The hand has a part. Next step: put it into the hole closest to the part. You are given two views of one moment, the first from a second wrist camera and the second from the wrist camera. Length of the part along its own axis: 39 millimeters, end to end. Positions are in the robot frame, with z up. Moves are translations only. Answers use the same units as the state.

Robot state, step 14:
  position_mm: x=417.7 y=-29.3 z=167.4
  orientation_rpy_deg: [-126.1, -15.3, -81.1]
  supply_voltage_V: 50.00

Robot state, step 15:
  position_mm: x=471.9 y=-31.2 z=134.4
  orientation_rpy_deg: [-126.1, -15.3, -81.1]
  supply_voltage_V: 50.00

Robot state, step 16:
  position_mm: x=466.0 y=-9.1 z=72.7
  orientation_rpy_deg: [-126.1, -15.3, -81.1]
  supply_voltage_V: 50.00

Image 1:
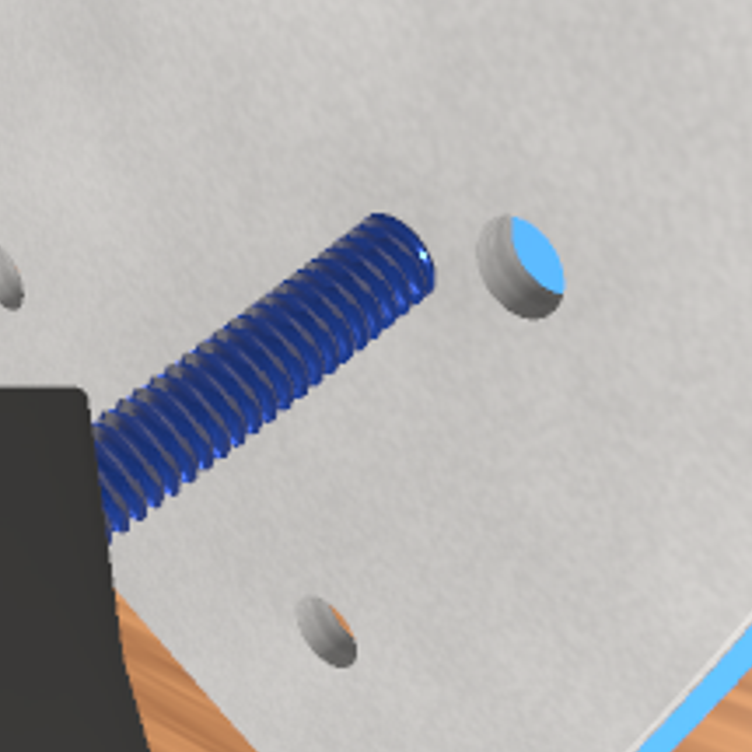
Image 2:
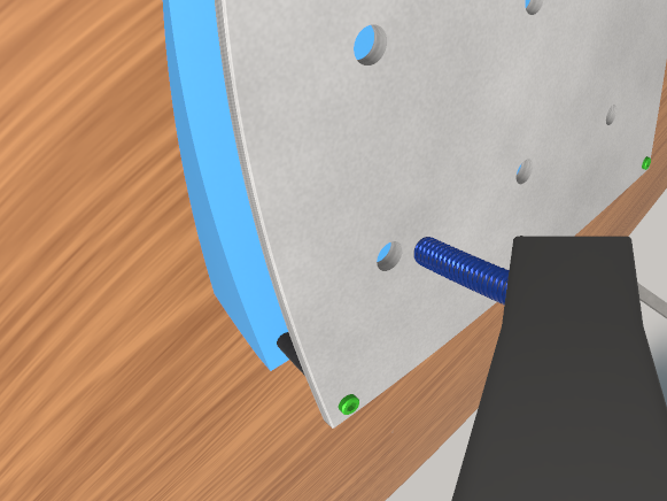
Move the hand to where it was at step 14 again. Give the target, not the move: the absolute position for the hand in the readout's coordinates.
x=417.7 y=-29.3 z=167.4
